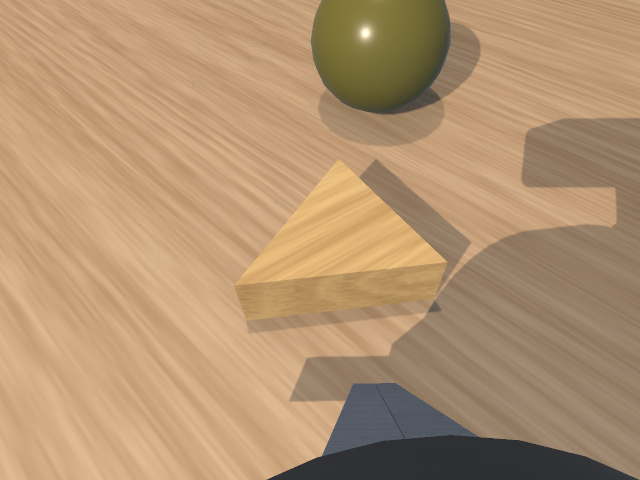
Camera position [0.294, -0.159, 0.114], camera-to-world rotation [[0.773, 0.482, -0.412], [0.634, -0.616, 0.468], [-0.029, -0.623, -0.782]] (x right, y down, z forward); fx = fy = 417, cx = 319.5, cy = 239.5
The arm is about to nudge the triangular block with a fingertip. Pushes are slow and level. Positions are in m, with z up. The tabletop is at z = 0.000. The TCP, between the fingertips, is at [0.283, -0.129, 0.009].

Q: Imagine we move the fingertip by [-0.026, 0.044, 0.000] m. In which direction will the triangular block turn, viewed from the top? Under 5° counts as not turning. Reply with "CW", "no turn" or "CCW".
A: CCW
